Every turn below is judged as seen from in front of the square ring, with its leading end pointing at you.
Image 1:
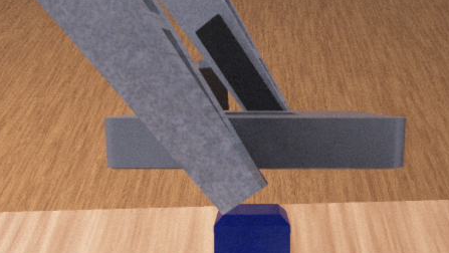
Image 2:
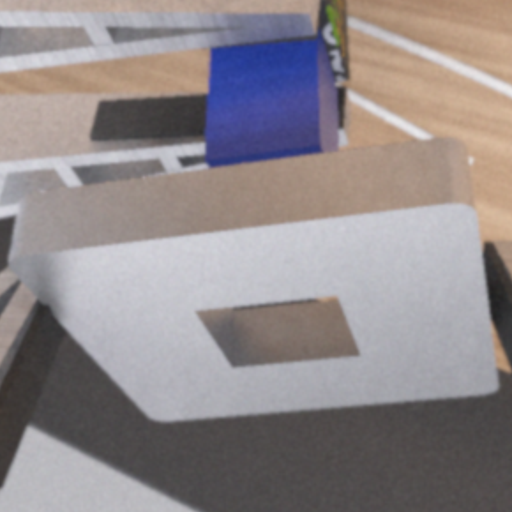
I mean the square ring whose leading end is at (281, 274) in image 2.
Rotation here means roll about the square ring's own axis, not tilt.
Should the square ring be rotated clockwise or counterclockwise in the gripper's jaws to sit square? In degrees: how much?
Counterclockwise, 13°
